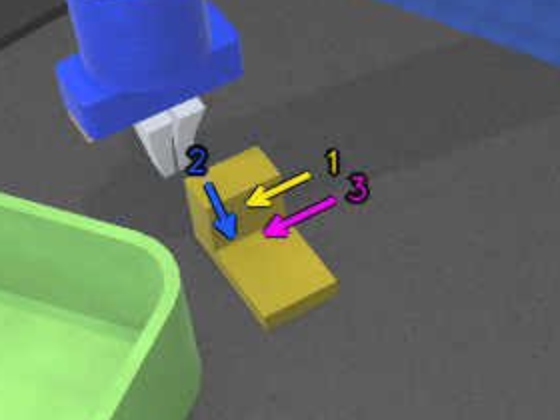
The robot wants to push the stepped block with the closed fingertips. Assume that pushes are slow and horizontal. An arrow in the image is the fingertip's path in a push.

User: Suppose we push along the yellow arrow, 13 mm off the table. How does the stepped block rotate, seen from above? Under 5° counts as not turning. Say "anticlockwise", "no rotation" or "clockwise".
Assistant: anticlockwise

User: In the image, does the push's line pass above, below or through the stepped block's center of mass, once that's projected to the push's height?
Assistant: Above it

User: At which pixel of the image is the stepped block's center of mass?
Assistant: (251, 230)

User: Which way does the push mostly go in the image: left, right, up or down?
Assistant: left

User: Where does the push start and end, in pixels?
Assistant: From (306, 175) to (250, 202)
